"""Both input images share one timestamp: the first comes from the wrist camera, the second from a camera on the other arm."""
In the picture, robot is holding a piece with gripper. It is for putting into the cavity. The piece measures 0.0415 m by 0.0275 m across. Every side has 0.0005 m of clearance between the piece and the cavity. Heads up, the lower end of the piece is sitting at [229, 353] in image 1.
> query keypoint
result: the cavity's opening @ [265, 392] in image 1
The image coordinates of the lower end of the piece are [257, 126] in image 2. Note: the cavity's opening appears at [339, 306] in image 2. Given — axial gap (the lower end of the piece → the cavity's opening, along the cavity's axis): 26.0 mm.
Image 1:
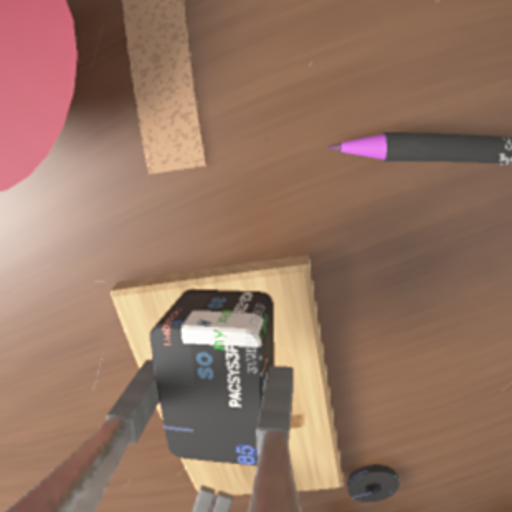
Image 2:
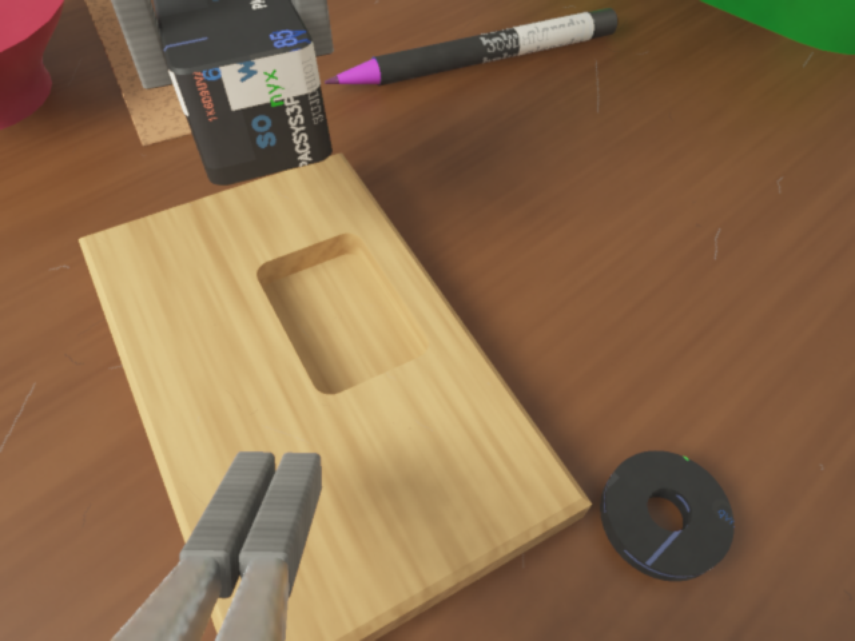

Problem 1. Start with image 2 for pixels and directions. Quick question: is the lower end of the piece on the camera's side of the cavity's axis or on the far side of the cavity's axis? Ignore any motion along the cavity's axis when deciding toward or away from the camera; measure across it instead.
Far side

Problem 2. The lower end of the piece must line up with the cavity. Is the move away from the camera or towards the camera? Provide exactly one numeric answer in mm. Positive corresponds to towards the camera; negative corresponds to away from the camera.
36

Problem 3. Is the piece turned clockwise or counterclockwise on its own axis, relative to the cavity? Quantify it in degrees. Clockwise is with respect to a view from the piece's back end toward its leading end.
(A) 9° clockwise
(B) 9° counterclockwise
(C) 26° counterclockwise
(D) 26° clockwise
A

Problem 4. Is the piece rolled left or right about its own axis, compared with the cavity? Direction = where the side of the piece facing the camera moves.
Left
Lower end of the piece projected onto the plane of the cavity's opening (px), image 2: [274, 206]
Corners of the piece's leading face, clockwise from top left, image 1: [182, 289], [271, 292], [273, 410], [194, 405]
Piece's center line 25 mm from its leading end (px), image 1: [209, 400]

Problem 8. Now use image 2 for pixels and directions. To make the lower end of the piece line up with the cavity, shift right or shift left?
Right

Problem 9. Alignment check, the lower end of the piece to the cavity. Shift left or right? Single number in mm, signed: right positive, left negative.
12
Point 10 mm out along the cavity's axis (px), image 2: [336, 280]

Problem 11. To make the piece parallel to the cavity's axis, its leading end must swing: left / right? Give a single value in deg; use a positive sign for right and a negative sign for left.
-4

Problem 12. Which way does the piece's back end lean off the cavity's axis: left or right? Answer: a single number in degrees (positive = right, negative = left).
-4
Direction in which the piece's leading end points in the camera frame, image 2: [0.05, 0.66, 0.75]
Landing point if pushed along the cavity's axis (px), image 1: [240, 310]
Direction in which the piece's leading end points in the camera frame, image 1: [0.03, -0.32, 0.95]

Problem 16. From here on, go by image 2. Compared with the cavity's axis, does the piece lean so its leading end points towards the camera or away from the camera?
Towards
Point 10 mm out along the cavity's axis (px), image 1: [263, 410]
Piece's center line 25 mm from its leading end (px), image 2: [228, 19]
